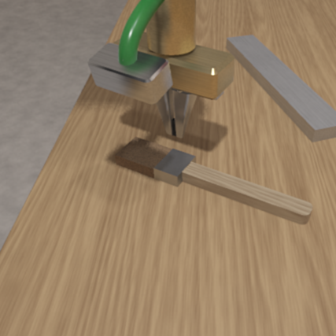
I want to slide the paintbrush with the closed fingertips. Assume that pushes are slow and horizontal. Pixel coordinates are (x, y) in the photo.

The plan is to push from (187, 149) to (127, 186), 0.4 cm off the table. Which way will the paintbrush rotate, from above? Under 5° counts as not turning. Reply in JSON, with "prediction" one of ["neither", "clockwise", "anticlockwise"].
{"prediction": "anticlockwise"}
